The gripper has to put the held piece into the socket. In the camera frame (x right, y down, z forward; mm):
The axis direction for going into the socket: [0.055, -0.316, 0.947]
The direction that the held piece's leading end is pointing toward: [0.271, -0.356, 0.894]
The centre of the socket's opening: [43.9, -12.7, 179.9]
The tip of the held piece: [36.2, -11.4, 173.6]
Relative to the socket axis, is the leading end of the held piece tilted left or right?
right

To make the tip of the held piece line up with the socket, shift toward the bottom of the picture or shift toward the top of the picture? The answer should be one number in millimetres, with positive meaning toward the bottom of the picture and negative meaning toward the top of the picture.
0.7

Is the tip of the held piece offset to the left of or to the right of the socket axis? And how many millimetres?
left, 7.3 mm

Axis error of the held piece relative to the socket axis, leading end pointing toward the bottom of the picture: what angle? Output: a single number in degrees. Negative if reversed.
-3
